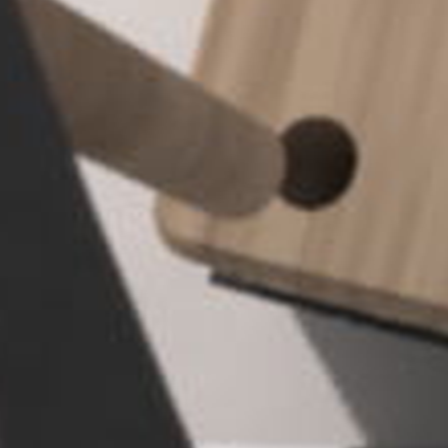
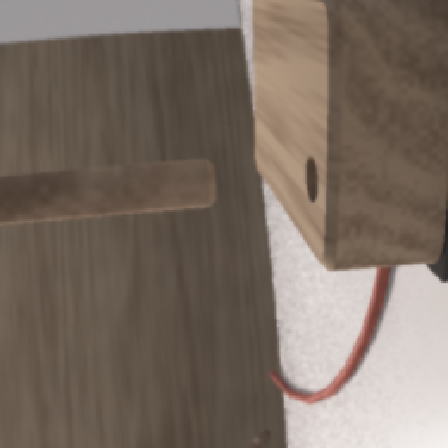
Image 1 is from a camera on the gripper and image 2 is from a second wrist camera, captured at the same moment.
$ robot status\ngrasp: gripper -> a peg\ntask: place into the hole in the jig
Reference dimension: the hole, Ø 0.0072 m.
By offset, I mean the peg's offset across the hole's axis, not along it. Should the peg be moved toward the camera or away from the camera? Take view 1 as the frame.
away from the camera
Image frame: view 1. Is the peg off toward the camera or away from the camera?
toward the camera
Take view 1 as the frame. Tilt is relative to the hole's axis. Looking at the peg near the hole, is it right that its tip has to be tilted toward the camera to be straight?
No
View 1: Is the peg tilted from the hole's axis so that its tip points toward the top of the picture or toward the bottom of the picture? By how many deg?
1.2° down
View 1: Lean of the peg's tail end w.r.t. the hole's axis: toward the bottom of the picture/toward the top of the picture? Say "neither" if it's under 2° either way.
neither
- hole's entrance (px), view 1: [312, 163]
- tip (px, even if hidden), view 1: [241, 171]
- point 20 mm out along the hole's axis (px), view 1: [207, 108]
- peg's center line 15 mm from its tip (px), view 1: [140, 118]
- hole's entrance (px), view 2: [311, 179]
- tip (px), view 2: [214, 182]
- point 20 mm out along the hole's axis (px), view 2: [179, 186]
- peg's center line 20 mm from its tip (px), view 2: [74, 193]
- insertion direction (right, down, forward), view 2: [1.00, -0.07, 0.01]
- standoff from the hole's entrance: 15.2 mm
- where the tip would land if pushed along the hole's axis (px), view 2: [317, 176]
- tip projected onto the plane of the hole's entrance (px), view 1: [318, 206]
